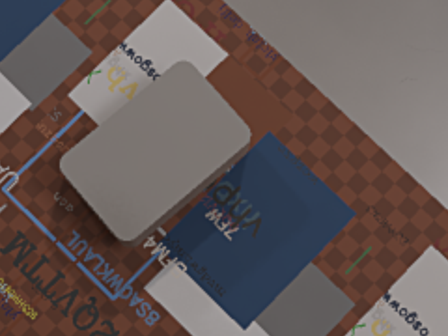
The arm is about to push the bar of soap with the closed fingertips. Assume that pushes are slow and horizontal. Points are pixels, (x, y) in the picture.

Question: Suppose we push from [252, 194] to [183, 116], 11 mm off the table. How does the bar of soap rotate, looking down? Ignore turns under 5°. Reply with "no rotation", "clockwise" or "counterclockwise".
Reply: counterclockwise
